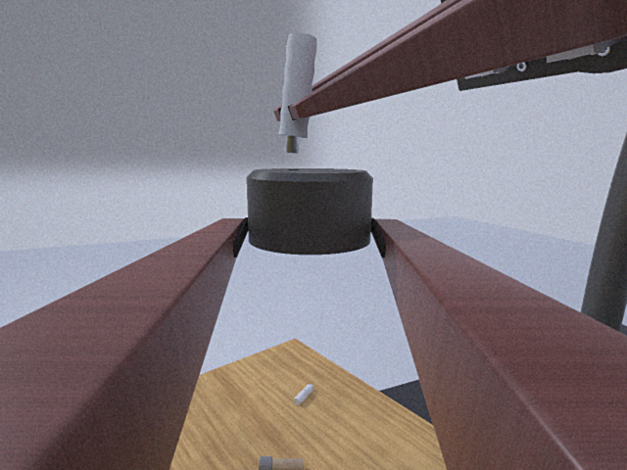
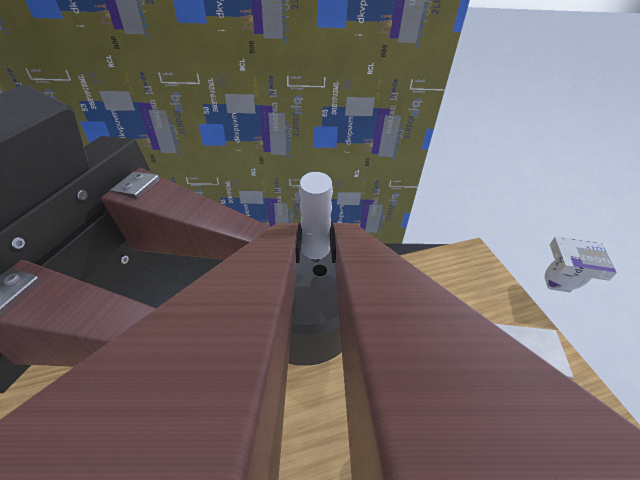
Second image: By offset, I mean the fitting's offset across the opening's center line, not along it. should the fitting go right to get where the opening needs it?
yes

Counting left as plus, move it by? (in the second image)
-2 mm

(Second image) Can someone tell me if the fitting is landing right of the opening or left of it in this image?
It's landing left of it.

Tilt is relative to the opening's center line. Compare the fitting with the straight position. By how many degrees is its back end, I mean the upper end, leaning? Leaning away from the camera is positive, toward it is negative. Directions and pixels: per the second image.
-5.9°

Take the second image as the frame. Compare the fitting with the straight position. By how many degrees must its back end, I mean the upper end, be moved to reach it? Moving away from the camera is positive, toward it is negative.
+5.9°

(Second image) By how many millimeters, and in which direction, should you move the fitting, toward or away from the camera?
1 mm toward the camera

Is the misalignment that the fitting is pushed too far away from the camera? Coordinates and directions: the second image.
Yes
